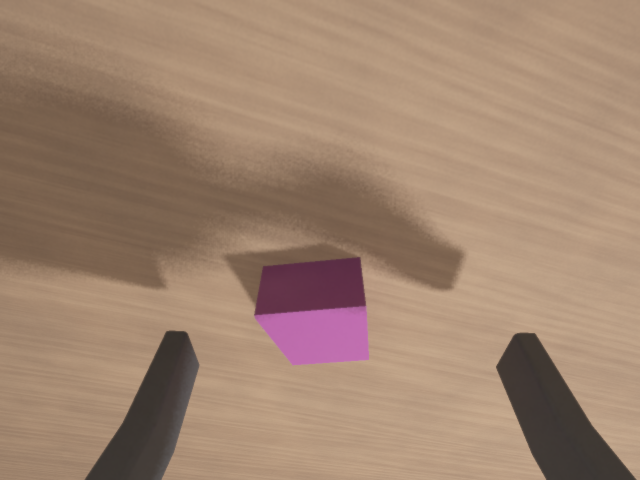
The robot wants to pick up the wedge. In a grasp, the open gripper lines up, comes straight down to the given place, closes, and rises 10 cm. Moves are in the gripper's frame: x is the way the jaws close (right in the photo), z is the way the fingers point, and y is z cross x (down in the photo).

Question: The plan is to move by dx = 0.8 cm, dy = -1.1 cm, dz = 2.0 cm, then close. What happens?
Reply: It's held firmly, and lifts cleanly.
